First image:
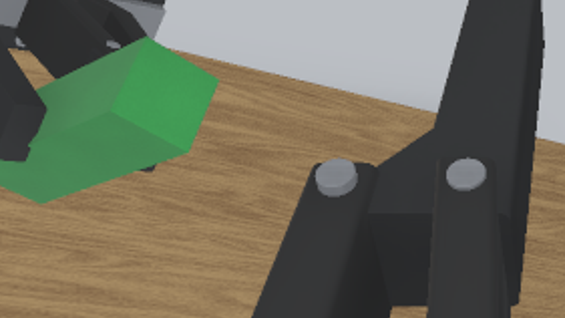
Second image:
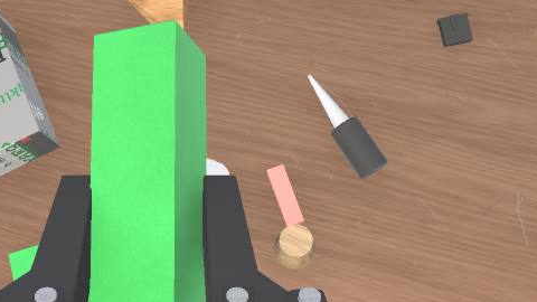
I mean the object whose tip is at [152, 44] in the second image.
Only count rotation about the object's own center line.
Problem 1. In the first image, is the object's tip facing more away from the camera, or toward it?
Toward
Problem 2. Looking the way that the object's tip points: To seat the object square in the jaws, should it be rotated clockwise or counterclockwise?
Clockwise
